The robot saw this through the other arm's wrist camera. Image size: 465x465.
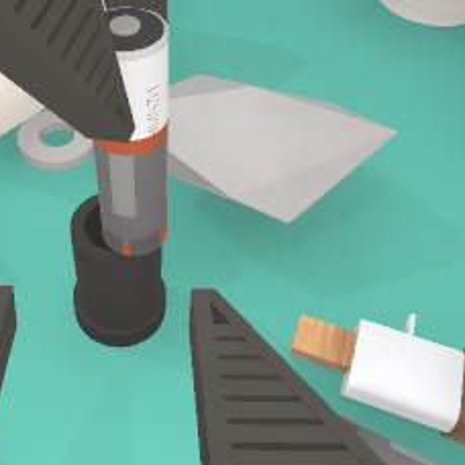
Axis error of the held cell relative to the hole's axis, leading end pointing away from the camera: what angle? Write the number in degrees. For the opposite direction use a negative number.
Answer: -2.3
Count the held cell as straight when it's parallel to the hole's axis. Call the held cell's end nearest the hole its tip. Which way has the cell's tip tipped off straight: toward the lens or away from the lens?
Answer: Toward the lens, by 2.3°.
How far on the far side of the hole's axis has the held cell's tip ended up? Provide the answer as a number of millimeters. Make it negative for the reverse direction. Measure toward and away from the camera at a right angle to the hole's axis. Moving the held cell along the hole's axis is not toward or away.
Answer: -3.2
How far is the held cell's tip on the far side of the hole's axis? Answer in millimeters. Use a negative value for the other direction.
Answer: -3.2
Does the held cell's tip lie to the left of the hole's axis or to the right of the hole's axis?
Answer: Right
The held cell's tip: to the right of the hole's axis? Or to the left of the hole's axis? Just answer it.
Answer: Right
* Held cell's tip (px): (134, 231)
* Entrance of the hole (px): (116, 224)
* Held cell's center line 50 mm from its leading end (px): (127, 87)
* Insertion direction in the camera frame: [-0.01, 0.65, 0.76]
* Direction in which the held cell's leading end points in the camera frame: [0.02, 0.68, 0.73]
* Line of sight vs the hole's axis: 39.2°
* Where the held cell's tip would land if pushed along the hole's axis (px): (134, 232)
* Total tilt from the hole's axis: 2.7°
